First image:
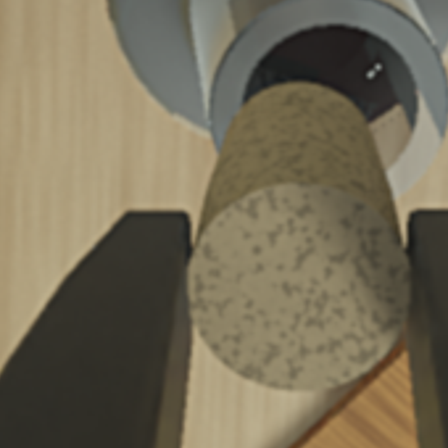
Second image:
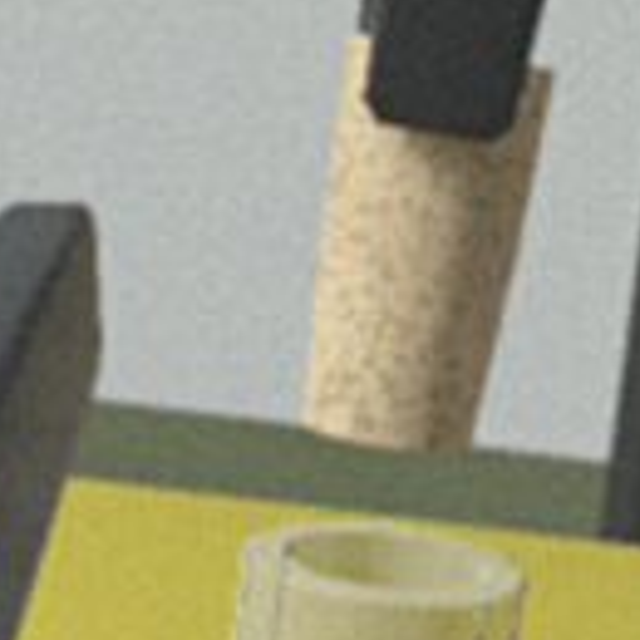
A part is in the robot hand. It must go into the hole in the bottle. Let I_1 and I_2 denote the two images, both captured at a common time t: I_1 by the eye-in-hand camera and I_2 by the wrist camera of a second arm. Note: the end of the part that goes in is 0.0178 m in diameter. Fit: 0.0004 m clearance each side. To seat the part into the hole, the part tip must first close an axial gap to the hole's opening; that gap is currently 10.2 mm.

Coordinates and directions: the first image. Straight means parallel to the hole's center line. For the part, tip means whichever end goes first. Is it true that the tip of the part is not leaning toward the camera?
Yes

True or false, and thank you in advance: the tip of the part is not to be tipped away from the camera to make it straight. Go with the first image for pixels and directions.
True

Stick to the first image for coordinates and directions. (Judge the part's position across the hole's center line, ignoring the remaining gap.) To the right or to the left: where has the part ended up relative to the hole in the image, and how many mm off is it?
To the left, 4.4 mm
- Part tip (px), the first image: (298, 156)
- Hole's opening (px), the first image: (330, 109)
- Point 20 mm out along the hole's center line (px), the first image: (353, 181)
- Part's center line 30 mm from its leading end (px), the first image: (299, 267)
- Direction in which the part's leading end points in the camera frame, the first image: [0.02, -0.34, 0.94]
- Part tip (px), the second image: (386, 436)
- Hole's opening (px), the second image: (386, 559)
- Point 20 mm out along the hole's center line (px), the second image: (415, 340)
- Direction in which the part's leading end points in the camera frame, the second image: [-0.17, 0.98, 0.03]
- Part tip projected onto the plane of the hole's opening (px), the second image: (372, 545)
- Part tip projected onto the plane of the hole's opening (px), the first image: (289, 121)

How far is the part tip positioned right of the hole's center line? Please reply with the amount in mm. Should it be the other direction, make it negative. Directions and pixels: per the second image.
-1.5
